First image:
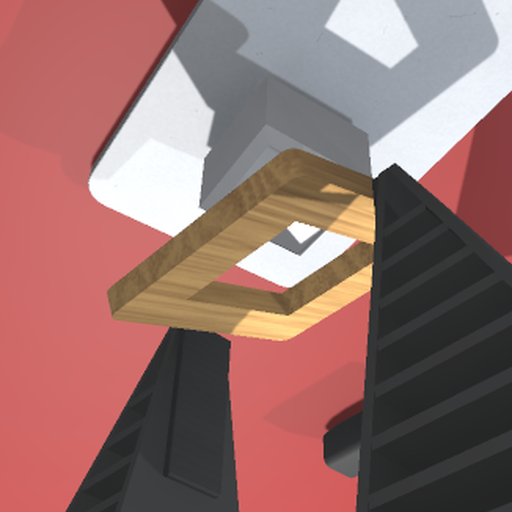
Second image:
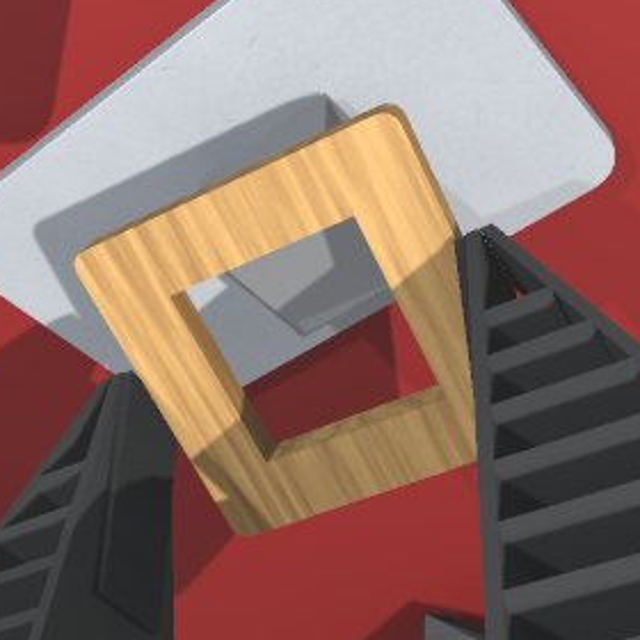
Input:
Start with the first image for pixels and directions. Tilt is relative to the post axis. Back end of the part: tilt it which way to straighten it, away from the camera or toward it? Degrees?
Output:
Toward the camera, 18°
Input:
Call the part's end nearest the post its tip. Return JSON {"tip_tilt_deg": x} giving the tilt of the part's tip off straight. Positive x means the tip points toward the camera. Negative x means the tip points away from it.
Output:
{"tip_tilt_deg": 18}
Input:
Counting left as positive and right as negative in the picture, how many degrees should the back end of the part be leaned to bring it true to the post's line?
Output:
16°
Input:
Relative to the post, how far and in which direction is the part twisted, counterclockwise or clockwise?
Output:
It's twisted 10° clockwise.
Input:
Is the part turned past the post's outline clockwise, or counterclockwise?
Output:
clockwise
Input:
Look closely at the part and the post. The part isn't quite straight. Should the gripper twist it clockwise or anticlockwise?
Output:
anticlockwise
